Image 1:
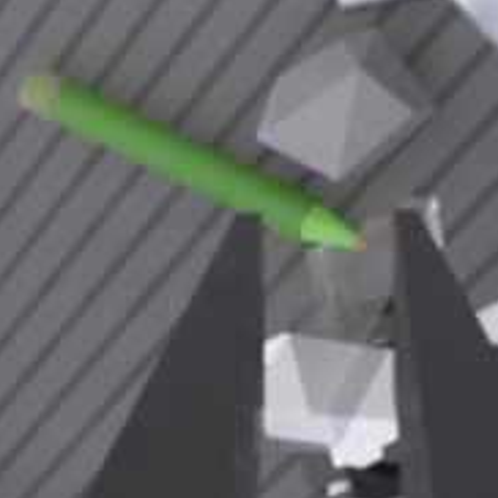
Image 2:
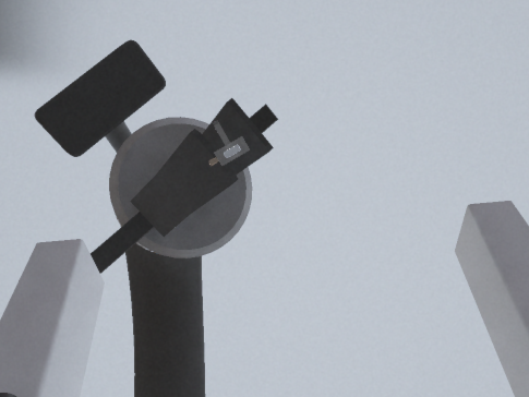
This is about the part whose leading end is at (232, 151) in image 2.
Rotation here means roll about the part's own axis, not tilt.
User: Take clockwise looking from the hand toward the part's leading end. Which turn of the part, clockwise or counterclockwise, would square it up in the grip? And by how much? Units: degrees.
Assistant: Clockwise, 10 degrees
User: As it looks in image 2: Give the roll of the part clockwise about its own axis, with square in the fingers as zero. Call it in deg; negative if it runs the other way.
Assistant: 10
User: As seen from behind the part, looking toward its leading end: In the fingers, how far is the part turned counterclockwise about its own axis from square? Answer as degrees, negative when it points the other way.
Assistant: 10
